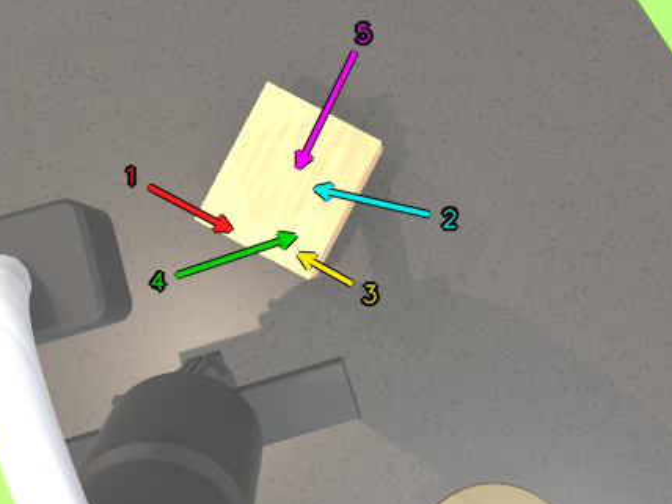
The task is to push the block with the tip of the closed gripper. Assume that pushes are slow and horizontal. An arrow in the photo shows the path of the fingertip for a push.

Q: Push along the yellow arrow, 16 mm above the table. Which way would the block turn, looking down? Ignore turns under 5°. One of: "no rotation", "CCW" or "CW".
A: CW
